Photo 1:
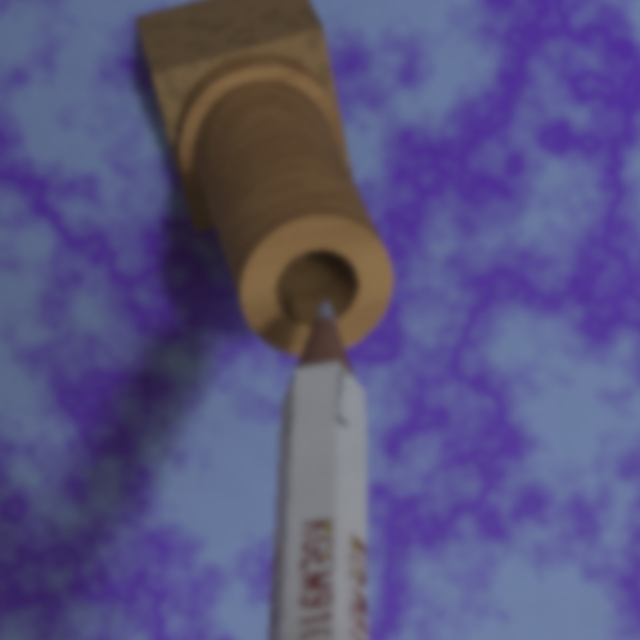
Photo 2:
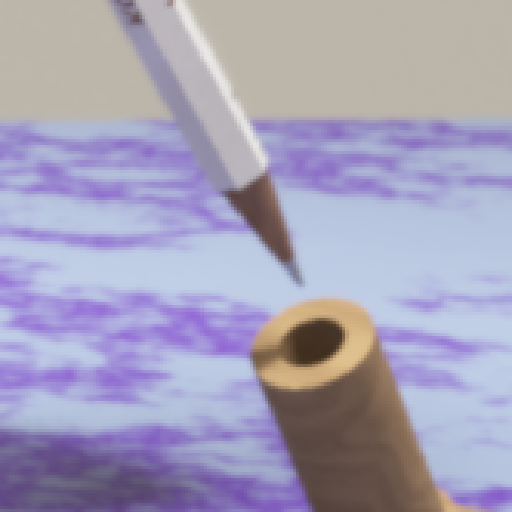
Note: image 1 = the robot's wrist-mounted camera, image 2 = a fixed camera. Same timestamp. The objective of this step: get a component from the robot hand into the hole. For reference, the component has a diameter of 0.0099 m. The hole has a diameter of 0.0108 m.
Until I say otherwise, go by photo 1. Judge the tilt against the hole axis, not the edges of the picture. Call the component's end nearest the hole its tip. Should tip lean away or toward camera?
toward

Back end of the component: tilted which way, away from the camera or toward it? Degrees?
Toward the camera, 4°

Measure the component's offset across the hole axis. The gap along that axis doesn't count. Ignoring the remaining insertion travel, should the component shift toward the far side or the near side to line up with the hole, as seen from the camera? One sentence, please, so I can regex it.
It should shift toward the far side.

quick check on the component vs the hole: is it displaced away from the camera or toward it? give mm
toward the camera, 2.9 mm

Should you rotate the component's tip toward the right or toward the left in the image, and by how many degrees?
Toward the left, 11°

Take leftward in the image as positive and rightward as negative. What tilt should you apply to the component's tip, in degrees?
11°
